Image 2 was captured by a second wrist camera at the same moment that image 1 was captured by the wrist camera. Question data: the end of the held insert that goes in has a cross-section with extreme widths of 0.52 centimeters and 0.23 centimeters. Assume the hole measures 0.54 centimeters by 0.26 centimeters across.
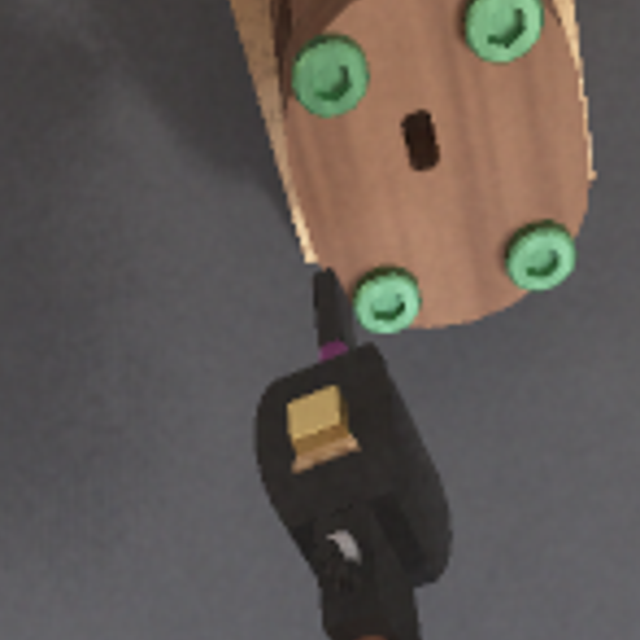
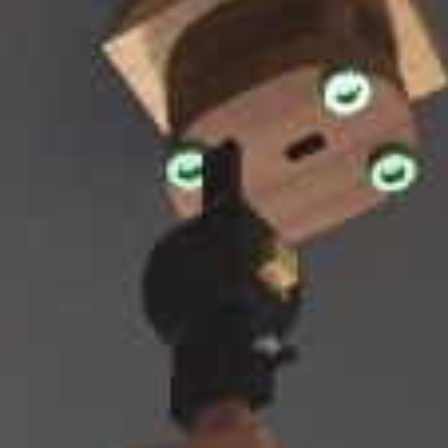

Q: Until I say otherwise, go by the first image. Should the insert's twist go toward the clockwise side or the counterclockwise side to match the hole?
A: clockwise
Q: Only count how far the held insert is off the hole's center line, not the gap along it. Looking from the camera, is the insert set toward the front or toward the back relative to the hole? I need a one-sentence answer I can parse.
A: It is set toward the back.
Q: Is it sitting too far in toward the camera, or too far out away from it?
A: Too far out away from it
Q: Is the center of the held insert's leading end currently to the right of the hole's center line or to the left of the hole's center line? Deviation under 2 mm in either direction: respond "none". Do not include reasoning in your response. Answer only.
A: Left
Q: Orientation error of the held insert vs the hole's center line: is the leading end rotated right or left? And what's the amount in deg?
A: 1° right
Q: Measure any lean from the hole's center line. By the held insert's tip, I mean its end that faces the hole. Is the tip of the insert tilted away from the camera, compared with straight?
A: No
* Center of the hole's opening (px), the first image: (420, 142)
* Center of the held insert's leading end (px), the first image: (331, 291)
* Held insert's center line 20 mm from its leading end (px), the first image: (350, 444)
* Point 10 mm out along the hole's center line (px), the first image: (434, 204)
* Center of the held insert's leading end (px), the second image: (222, 150)
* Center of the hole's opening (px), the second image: (304, 148)
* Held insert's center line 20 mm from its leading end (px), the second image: (221, 261)
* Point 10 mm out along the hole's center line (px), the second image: (311, 197)
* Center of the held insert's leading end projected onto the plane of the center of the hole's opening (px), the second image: (219, 115)
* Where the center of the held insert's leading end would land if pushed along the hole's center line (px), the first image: (325, 246)
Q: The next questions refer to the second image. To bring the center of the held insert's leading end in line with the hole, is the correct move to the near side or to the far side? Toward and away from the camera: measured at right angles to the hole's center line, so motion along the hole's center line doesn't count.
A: Far side
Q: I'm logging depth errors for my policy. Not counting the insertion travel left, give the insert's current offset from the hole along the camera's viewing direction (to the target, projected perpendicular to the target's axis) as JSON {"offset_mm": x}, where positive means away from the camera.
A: {"offset_mm": -6.9}
